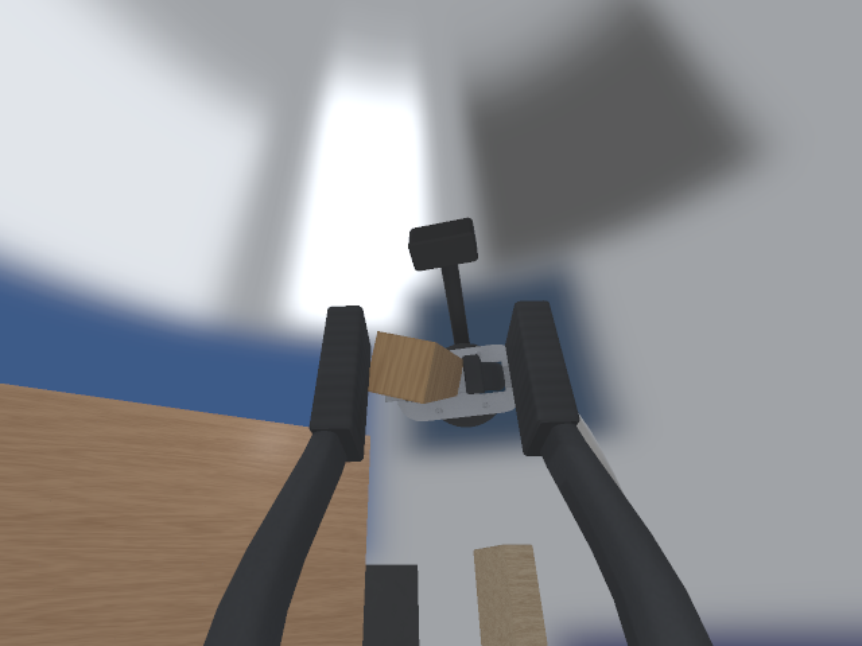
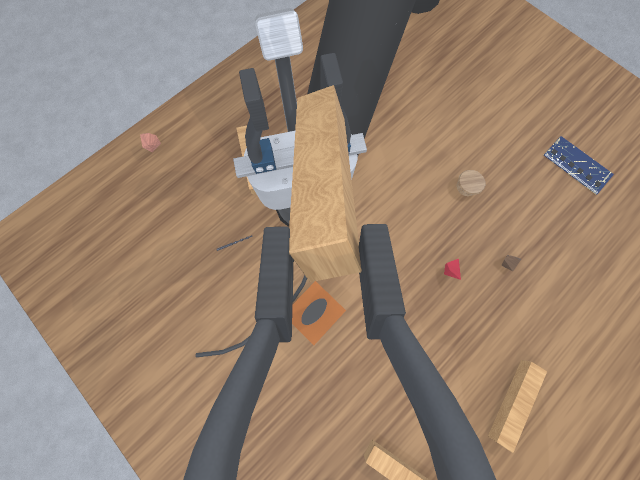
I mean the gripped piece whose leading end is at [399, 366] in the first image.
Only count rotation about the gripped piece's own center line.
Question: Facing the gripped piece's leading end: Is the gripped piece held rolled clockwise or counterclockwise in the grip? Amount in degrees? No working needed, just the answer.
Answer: clockwise, 19 degrees
